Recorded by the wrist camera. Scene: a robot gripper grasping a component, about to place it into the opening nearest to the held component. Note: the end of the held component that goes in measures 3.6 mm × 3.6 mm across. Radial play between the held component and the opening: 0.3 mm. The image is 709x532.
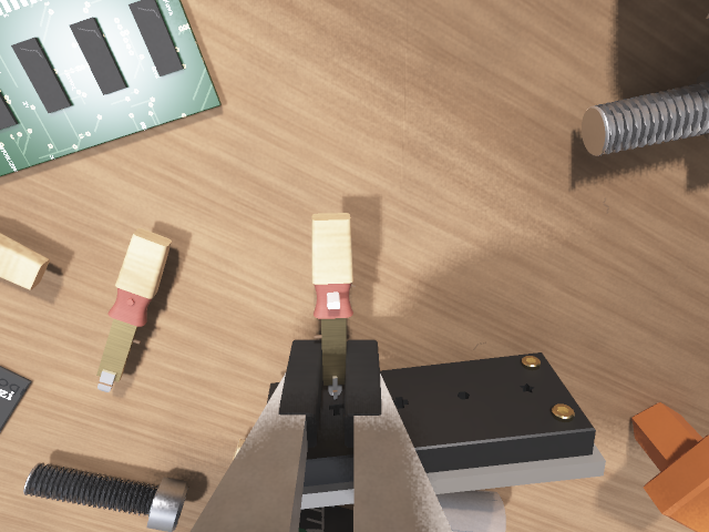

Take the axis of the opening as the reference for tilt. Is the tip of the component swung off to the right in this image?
No.
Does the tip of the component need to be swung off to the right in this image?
Yes.
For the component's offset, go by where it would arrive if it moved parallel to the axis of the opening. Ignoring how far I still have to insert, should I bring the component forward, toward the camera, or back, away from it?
I should bring it forward.
